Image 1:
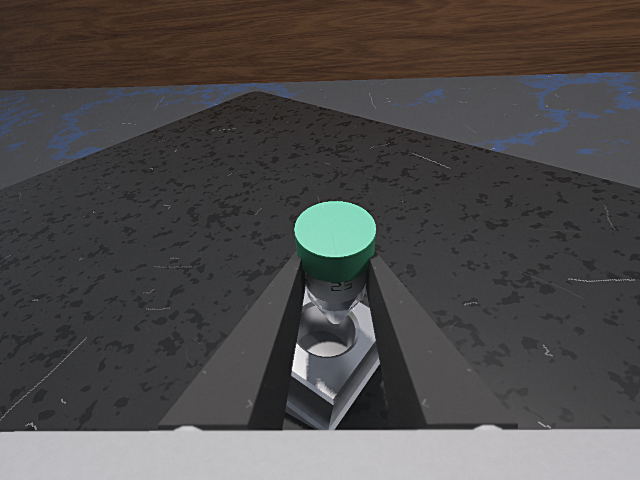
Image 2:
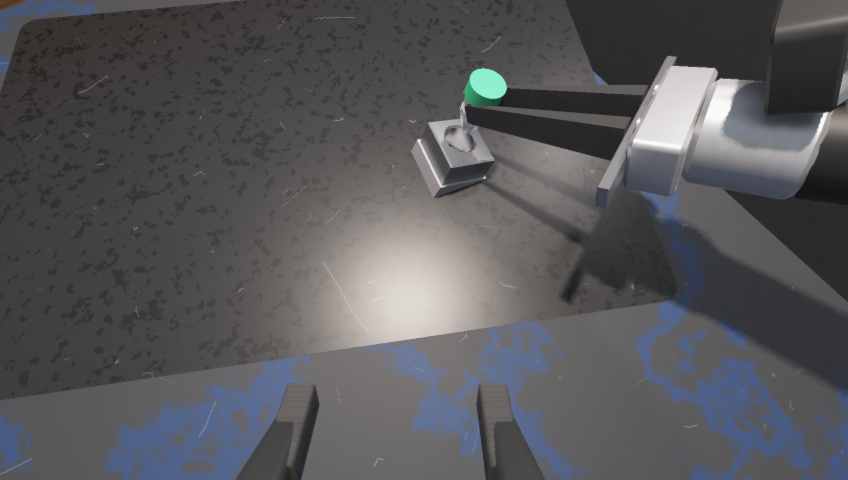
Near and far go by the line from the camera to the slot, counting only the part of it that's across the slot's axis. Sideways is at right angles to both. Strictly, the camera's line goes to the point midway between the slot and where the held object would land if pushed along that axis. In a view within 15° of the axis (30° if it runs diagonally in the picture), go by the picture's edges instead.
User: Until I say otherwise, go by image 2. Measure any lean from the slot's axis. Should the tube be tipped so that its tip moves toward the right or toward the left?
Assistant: Its tip should move toward the left.
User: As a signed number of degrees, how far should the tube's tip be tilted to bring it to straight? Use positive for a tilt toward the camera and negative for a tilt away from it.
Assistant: +6°
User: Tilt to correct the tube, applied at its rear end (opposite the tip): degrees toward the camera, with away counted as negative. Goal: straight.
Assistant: -6°
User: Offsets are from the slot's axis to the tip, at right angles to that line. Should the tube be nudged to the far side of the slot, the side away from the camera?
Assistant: No
